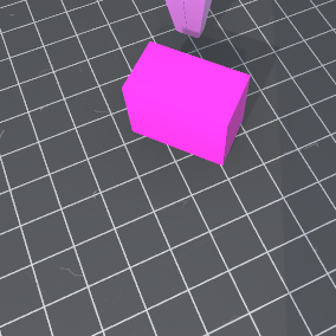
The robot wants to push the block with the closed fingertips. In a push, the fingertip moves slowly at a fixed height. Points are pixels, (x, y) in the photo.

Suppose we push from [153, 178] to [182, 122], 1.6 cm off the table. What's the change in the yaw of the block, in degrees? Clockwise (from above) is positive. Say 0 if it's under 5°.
0
